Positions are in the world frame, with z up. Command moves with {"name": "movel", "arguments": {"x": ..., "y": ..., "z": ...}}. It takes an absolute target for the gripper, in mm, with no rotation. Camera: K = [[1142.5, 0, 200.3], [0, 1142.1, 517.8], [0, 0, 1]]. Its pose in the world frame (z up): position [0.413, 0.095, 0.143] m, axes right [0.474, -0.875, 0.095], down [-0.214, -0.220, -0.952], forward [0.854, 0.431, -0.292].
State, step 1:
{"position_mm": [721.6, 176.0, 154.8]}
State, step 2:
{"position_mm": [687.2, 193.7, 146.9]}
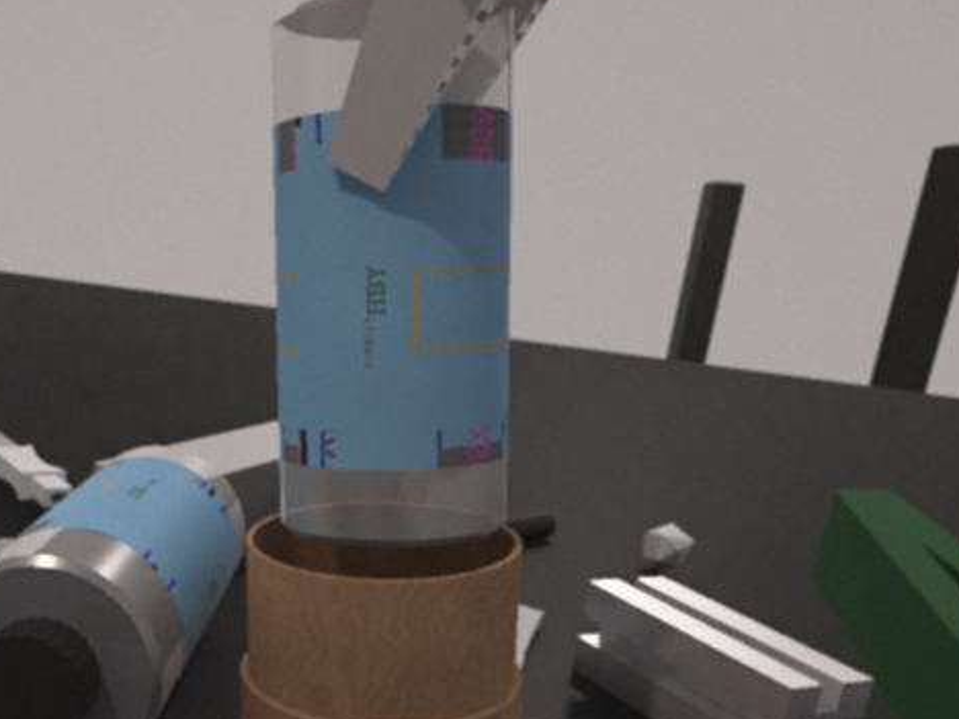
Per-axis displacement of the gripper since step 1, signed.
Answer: [-34.4, 17.7, -7.9]
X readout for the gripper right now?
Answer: 687.2
